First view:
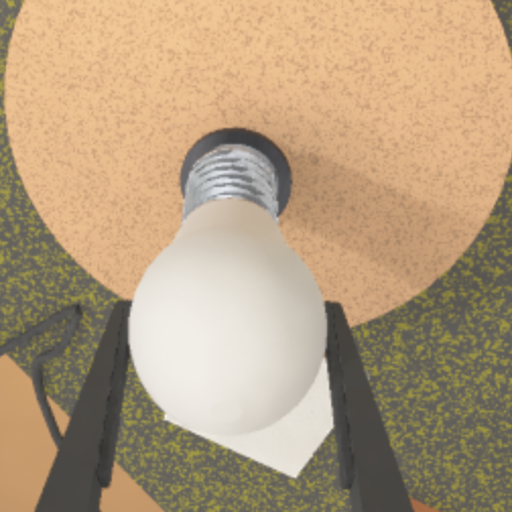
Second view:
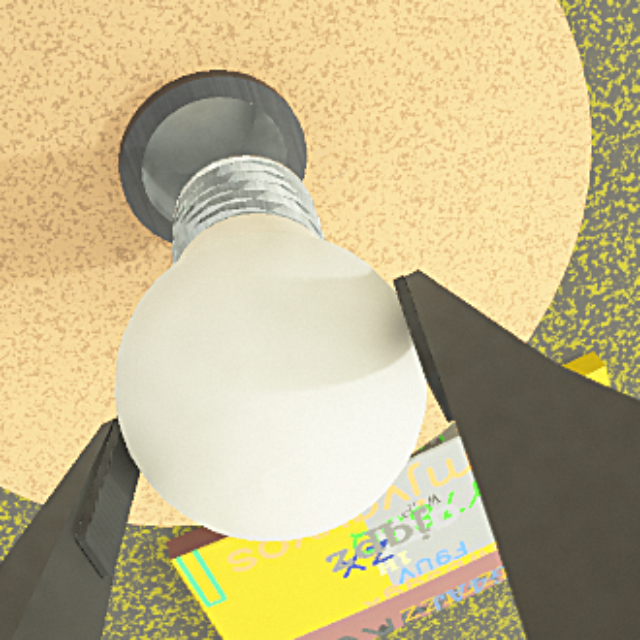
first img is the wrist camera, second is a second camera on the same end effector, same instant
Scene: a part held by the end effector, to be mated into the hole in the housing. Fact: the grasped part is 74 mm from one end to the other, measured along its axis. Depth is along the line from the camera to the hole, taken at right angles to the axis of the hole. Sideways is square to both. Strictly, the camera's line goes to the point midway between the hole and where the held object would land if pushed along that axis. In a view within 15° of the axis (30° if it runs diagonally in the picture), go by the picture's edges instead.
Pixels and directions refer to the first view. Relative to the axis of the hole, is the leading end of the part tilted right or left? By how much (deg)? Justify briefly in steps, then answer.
Leading end at [231, 183]
50 mm back along its center line: [228, 312]
If it were straight, that would be at [204, 290]
The difference has a component of 28.7 px right
At about 4.62 px/mm, that's 28.7 / 4.62 = 6.2 mm
Its rear end leans asin(6.2 / 50) = 7° that way, so its leading end points left
Answer: Left, 7 deg
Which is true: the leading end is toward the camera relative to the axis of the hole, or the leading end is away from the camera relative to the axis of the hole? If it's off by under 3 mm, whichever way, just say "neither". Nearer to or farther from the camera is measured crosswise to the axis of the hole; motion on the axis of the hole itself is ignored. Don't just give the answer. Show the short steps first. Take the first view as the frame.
The first view: leading end at [231, 183], hole at [235, 183]
The second view: leading end at [243, 218], hole at [215, 166]
Let g be the gap along the axis, d the offset away from the first view's camera, and s the offset to the right in the first view
s ≈ -1.3 mm
In the first view it looks 0.1 mm out along the axis: 0.47 g + 0.88 d + 0.01 s = 0.1
In the second view it looks 10.6 mm out along the axis: 0.46 g - 0.89 d - 0.08 s = 10.6
Solving: g = 11.3 mm, d = -5.9 mm
Answer: Toward
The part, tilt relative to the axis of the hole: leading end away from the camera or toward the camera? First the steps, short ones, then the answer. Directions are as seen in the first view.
If it were straight, the part would be seen about 28° from end-on
It's seen about 34° from end-on
Its rear end leans 34 - 28 = 6° away from the camera, so its leading end points toward the camera
Answer: Toward
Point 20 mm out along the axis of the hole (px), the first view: [227, 216]
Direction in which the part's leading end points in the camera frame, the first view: [0.00, -0.44, 0.90]
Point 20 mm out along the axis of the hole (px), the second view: [237, 215]
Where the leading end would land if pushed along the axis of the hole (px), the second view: [230, 190]
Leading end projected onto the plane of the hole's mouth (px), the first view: [235, 166]
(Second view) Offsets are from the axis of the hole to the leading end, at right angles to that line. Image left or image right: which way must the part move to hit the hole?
Image left
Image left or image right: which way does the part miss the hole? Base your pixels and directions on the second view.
Image right
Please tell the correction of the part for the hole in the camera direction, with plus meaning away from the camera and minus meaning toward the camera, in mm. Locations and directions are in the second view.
-6.1 mm
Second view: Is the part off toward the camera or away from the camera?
away from the camera
